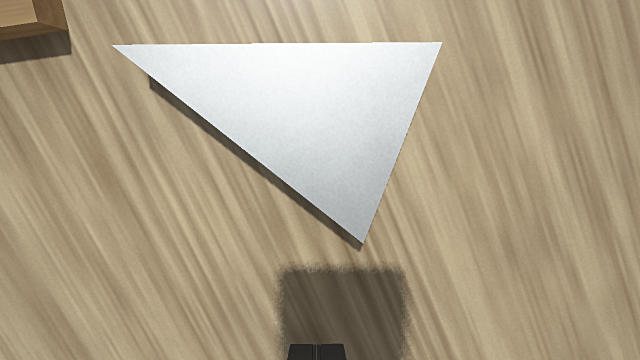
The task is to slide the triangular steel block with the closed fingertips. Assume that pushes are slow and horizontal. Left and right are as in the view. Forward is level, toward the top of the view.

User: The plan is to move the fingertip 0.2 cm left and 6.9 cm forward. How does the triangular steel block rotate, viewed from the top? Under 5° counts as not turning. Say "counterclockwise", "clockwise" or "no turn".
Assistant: counterclockwise

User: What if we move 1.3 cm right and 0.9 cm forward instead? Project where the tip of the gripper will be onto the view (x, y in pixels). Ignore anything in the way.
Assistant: (354, 334)
